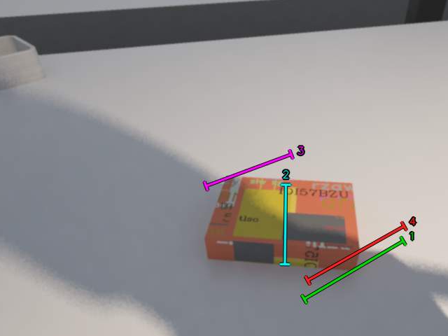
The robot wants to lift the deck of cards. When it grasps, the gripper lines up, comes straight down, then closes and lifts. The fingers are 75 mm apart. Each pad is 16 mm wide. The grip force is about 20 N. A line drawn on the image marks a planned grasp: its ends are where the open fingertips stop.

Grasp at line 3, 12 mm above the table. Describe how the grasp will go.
A finger catches its edge, and pushes it aside.
